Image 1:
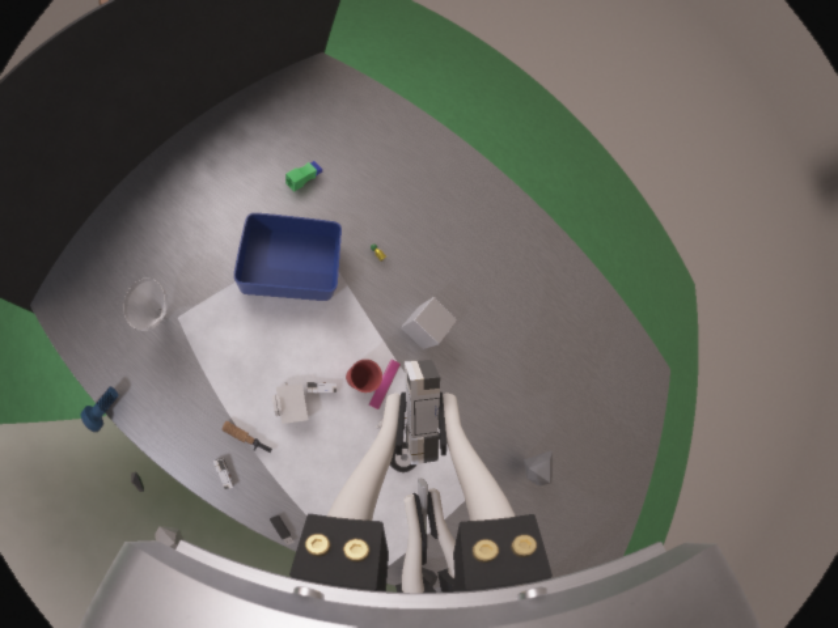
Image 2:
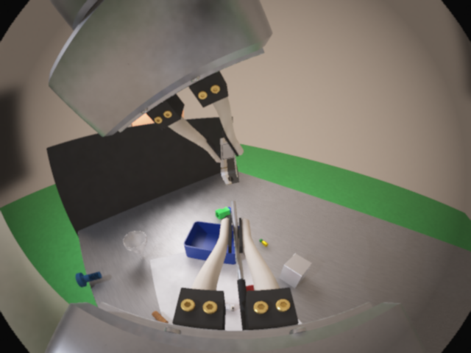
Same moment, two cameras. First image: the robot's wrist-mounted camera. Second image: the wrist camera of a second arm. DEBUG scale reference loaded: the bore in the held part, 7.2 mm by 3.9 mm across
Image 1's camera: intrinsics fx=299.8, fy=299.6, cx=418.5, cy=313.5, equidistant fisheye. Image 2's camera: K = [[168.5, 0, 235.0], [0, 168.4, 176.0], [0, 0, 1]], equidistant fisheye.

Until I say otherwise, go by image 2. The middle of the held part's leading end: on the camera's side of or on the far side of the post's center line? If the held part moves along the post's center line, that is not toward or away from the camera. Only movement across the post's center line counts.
far side
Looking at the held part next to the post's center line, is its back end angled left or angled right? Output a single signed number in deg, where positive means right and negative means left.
0
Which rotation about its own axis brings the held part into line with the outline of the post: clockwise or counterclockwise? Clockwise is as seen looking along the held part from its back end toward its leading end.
counterclockwise
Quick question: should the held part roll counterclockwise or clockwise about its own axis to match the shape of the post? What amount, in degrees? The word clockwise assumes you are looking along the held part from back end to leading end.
15° counterclockwise
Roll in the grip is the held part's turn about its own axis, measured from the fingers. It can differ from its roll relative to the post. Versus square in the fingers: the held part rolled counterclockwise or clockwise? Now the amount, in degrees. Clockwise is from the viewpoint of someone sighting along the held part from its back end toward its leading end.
11° counterclockwise
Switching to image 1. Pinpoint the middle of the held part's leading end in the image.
[421, 451]
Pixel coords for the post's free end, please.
[422, 482]
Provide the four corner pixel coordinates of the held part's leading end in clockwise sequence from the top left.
[405, 441], [430, 437], [438, 461], [411, 465]
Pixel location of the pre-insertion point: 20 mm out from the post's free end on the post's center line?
[423, 454]
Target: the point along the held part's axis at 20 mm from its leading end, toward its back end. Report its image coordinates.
[421, 415]
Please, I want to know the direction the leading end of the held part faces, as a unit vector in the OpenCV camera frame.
[0.00, 0.94, 0.35]
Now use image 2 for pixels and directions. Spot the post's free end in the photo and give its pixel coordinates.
[233, 202]
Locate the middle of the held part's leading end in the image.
[230, 179]
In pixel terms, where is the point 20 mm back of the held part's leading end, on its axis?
[228, 159]
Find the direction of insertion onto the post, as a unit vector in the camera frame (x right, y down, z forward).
[0.09, 0.82, -0.56]
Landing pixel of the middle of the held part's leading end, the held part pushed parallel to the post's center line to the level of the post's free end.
[233, 203]
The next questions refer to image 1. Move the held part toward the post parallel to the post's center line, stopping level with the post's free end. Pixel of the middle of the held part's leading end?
[421, 479]
